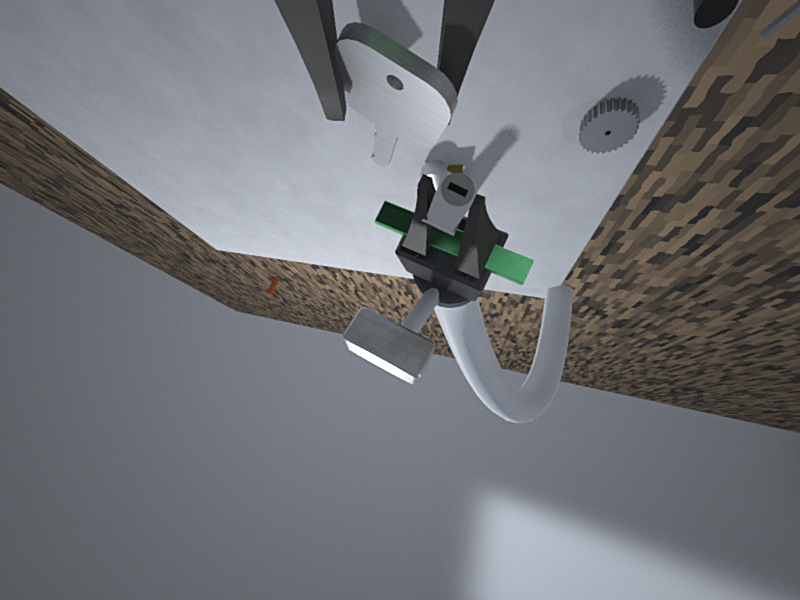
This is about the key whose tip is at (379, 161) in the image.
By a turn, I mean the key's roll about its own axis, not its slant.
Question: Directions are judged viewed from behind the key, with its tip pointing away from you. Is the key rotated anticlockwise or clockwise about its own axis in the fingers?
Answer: clockwise
